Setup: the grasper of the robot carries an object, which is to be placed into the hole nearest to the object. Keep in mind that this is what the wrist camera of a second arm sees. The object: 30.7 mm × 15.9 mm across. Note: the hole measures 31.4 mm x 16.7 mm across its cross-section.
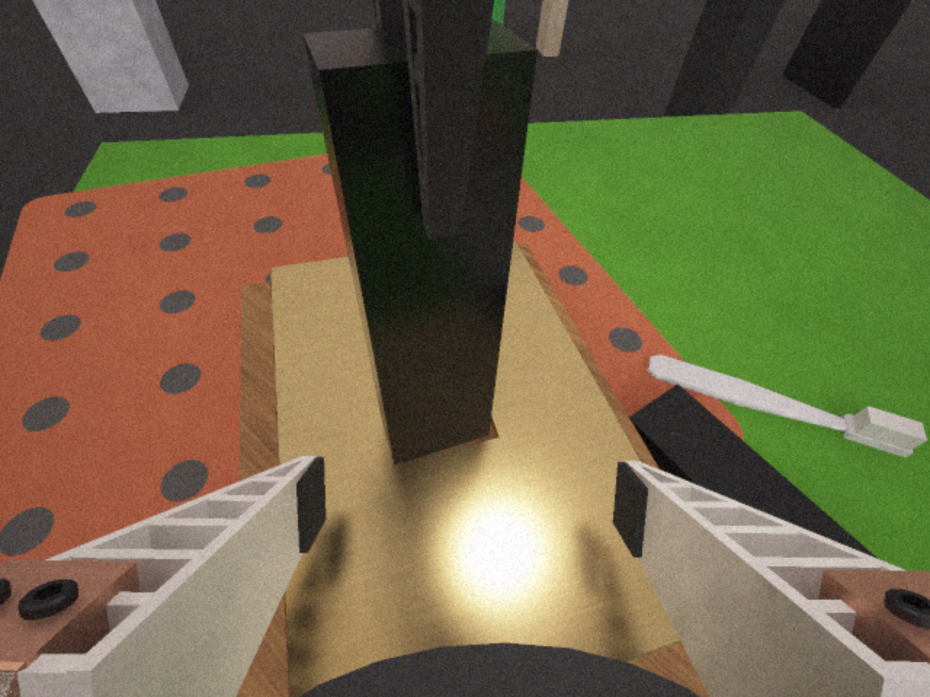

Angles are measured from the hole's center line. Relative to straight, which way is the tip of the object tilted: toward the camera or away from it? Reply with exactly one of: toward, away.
toward
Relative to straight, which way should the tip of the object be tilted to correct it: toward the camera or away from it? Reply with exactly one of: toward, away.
away
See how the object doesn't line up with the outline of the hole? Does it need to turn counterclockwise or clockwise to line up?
clockwise
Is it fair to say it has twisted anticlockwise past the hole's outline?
Yes
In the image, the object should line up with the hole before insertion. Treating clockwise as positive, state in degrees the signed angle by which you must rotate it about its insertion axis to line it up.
+4°
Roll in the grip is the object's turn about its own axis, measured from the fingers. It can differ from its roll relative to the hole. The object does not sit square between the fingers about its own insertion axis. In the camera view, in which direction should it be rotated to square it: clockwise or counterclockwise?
Clockwise
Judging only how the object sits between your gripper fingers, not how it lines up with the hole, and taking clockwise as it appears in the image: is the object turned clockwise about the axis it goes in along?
No
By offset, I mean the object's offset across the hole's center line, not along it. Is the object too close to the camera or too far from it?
Too close
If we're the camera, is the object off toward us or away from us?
toward us
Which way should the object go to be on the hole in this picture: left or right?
right
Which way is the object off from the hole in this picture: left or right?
left
